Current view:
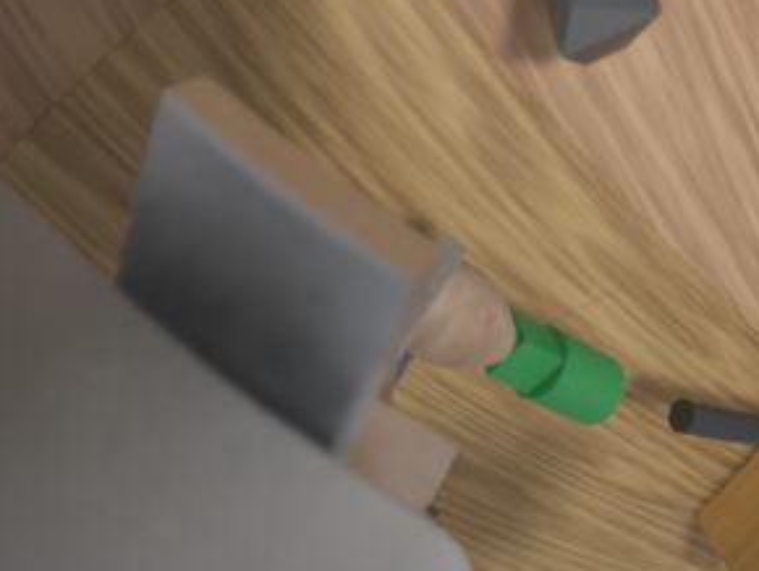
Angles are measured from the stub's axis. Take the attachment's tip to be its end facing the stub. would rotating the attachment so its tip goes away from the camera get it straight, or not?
no
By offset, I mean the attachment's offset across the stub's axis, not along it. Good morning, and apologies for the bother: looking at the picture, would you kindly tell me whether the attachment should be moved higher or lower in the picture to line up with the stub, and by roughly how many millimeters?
Lower, by 1.3 mm
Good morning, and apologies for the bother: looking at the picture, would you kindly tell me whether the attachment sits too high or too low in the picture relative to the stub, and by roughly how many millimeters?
Too high, by 1.3 mm
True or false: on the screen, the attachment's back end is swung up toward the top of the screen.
True
